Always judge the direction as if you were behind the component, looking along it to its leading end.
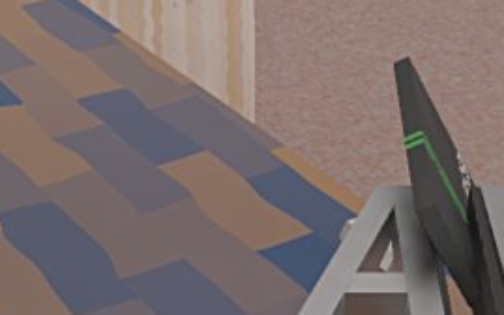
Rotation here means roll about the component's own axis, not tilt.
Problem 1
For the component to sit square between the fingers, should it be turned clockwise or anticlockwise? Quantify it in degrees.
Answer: Clockwise, 28°
